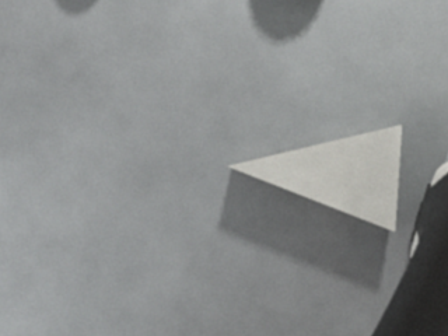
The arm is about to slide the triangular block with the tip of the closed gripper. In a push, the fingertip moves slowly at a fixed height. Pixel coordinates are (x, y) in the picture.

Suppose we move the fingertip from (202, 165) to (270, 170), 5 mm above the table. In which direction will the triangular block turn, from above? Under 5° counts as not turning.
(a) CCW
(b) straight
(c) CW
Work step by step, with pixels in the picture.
In the picture, it goes mostly right.
The center of mass is at (340, 174).
The push's line passes through the center of mass.
Pushing right, through the center of mass, slides it with almost no turn.
Answer: b
